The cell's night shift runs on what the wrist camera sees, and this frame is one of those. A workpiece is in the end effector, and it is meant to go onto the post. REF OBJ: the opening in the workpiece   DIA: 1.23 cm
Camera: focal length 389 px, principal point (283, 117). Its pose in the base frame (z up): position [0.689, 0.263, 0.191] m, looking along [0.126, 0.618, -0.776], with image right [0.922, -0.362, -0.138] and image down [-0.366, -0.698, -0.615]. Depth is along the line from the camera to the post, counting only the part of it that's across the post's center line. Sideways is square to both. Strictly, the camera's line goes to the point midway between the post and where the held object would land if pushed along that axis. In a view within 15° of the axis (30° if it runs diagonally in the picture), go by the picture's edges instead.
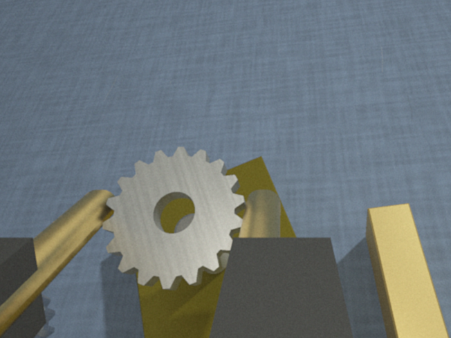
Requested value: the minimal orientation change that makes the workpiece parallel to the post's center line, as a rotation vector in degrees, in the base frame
[-14, -3, 0]
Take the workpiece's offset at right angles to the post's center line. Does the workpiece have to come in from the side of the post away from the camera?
Yes
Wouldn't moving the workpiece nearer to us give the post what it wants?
Yes
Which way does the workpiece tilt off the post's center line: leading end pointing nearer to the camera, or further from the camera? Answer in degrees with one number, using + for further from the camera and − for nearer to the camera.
14.4
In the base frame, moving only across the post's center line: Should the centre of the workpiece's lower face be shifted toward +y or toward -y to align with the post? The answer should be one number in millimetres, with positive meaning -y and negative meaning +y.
1.6
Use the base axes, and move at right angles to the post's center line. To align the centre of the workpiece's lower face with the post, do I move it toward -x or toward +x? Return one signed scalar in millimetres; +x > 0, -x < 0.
0.8
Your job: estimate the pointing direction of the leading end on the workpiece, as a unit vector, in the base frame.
[-0.05, 0.25, -0.97]
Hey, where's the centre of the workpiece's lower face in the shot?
(180, 217)
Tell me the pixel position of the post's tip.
(189, 227)
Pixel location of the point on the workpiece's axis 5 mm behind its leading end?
(176, 214)
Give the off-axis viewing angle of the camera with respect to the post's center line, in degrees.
30.7°
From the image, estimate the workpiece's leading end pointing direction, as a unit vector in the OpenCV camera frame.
[0.00, 0.44, 0.90]
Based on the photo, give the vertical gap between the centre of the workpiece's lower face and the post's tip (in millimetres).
5.4 mm
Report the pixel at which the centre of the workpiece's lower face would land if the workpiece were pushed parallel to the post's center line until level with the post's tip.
(185, 224)
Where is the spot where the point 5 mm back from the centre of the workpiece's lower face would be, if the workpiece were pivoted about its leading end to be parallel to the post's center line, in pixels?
(174, 210)
